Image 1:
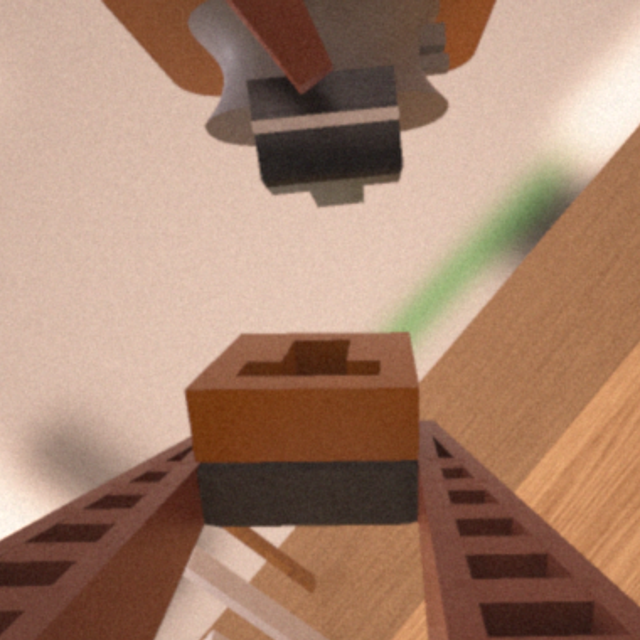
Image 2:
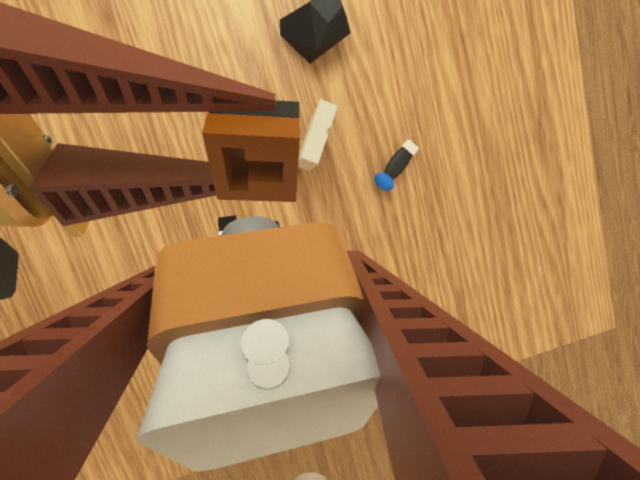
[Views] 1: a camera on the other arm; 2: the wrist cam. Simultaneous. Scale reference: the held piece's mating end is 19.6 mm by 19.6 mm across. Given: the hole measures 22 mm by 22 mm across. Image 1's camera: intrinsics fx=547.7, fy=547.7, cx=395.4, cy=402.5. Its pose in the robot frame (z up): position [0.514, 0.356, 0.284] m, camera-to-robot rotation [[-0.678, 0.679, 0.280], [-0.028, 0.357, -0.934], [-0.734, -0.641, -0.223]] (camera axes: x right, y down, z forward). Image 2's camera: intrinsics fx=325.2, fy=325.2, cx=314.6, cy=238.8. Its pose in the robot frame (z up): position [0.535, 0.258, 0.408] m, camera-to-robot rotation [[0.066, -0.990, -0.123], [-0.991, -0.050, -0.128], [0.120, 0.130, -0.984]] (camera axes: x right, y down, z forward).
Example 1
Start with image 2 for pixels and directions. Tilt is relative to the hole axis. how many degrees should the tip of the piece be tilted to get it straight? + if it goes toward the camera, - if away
+7°

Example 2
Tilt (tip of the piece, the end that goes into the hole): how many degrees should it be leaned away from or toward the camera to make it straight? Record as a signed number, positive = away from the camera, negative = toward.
-7°

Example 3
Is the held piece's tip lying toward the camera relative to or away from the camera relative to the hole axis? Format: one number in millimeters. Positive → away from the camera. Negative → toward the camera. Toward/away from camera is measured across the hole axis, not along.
+4.6

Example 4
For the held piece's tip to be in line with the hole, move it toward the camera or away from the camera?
Toward

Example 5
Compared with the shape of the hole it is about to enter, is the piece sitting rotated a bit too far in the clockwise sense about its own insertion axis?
No

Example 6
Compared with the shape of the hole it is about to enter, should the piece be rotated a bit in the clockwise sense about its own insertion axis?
Yes

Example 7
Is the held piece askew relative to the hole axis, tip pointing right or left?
Left

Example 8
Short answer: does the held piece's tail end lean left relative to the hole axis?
No
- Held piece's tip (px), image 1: (337, 194)
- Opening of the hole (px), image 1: (316, 355)
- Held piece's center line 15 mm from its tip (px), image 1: (324, 89)
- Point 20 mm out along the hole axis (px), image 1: (308, 233)
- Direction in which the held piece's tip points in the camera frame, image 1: [0.11, 0.98, 0.18]
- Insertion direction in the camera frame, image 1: [0.00, 0.93, 0.36]
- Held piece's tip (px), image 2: (251, 232)
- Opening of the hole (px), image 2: (254, 171)
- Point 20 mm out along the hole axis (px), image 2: (250, 211)
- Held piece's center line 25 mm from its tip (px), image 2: (259, 292)
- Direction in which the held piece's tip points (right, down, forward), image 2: [-0.23, -0.74, 0.63]
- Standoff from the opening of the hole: 25.7 mm
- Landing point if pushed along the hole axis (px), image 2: (256, 180)
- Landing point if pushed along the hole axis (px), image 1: (343, 354)

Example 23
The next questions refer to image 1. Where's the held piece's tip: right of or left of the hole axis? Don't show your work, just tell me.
Right

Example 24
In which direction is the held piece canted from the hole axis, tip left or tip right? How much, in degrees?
5 degrees right

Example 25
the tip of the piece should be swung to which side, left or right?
left
